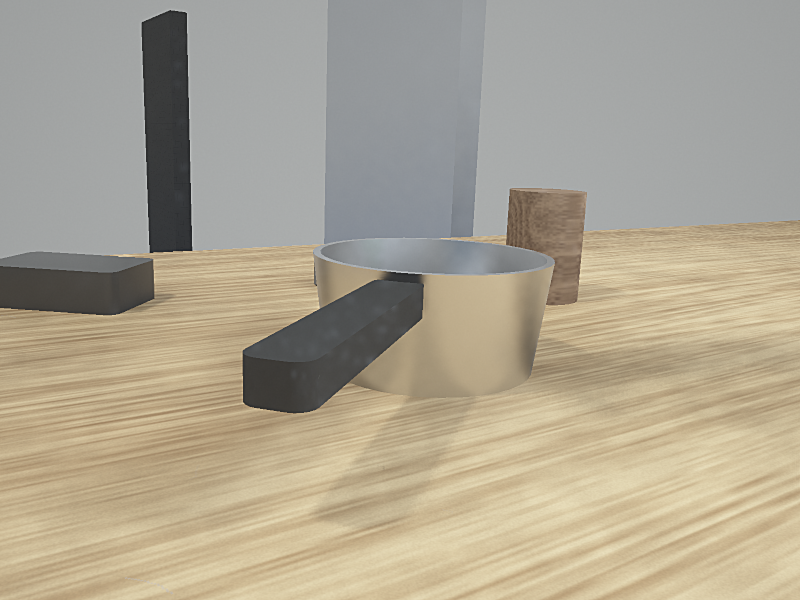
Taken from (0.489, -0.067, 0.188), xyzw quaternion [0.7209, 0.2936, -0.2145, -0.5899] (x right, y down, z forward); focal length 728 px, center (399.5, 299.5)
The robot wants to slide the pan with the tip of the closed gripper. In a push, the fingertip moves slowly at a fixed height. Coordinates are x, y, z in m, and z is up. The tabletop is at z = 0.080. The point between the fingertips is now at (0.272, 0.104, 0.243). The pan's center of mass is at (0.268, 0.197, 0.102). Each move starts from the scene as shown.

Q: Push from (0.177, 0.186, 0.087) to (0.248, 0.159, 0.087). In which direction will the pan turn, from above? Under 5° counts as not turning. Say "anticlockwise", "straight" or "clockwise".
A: anticlockwise

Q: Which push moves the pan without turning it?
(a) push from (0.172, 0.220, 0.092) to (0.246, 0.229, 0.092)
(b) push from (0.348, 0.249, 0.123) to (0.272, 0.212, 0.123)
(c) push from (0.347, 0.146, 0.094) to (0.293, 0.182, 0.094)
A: (c)

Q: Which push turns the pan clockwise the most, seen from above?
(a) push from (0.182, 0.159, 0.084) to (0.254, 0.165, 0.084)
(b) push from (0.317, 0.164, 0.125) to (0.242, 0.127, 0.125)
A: (b)

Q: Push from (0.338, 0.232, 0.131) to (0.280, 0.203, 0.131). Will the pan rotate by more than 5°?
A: No
